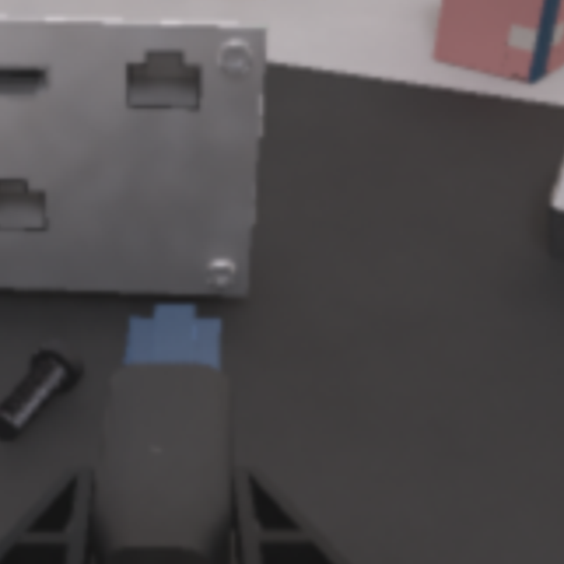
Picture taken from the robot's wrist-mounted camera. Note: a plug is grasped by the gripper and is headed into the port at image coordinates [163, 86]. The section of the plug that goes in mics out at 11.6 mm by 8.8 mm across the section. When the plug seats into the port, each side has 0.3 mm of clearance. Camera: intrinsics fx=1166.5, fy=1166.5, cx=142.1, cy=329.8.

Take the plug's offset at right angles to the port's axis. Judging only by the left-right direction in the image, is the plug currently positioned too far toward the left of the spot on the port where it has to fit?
No
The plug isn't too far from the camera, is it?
Yes, it is.
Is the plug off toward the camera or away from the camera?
away from the camera
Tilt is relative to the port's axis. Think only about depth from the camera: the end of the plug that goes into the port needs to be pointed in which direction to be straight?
Away from the camera
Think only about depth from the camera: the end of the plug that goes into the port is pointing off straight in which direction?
Toward the camera
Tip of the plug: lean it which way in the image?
Left
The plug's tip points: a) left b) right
b
